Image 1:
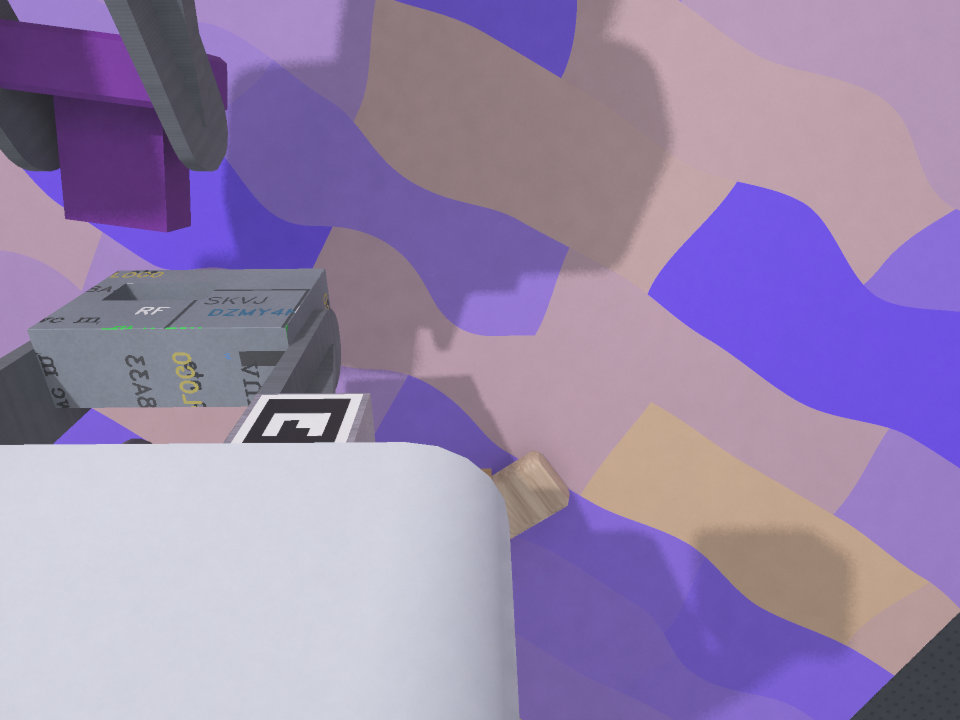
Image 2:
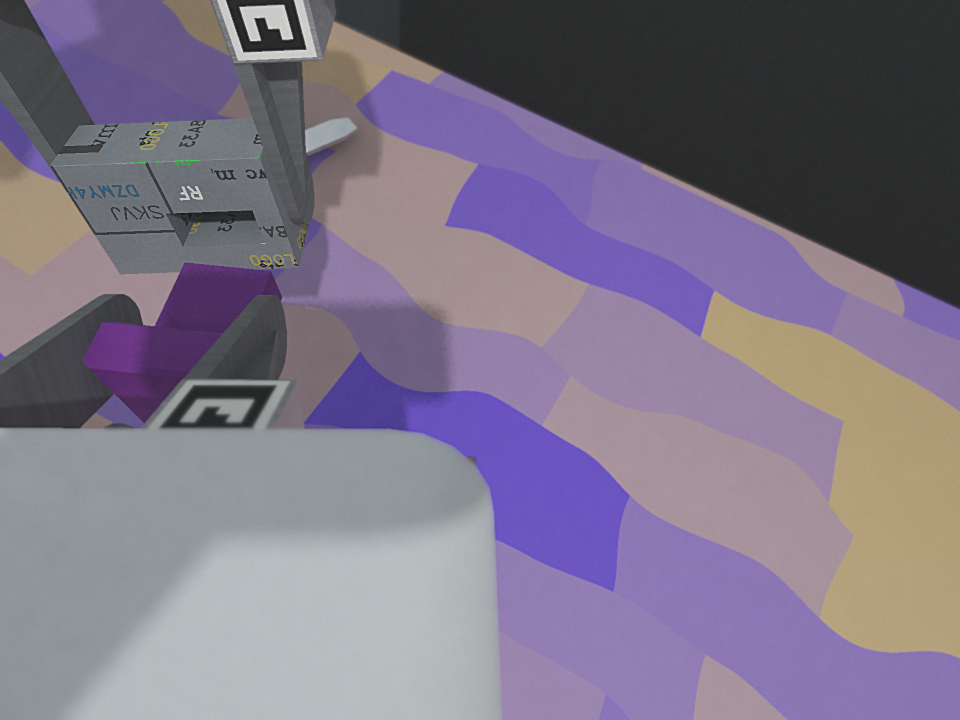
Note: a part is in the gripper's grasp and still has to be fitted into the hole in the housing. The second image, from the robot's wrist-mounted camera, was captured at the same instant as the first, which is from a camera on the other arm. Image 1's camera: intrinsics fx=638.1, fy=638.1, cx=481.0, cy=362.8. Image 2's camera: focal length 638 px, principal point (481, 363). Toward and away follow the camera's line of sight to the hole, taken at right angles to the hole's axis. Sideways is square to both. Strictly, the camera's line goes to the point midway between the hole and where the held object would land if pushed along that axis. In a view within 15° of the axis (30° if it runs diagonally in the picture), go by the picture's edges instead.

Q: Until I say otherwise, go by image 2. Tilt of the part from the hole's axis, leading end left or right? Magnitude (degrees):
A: Right, 2.3°
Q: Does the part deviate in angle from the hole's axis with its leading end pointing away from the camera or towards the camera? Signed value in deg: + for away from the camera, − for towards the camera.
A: -10.4
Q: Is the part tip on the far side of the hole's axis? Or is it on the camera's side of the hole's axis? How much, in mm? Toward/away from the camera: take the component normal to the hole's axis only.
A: Far side, 1 mm
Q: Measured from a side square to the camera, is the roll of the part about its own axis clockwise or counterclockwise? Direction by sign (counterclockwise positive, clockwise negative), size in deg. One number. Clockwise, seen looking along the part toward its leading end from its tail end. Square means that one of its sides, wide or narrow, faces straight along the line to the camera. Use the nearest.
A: 30.1
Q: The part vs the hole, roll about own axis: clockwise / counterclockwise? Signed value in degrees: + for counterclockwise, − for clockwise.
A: -3.1
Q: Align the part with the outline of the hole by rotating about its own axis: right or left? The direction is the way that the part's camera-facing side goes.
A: Left
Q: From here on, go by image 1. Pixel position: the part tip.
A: (130, 222)
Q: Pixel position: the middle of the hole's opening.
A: (163, 291)
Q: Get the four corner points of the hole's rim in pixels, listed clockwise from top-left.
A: (100, 300), (126, 282), (222, 282), (204, 299)
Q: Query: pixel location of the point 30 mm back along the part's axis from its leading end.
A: (119, 55)
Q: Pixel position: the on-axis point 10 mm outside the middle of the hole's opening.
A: (151, 242)
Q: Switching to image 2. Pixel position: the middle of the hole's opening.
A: (216, 229)
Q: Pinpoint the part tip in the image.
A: (234, 280)
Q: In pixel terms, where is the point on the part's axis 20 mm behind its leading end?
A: (203, 354)
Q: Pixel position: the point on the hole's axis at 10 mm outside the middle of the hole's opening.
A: (205, 257)
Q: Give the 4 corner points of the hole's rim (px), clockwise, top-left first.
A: (165, 213), (252, 210), (265, 243), (183, 246)
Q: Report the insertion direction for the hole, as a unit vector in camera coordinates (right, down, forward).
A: [-0.01, -0.78, 0.63]
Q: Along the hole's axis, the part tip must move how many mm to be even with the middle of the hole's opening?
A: 13 mm
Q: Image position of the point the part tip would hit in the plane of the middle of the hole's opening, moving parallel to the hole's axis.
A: (247, 243)
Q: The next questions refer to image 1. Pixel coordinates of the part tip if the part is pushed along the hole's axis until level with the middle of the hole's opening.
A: (146, 283)
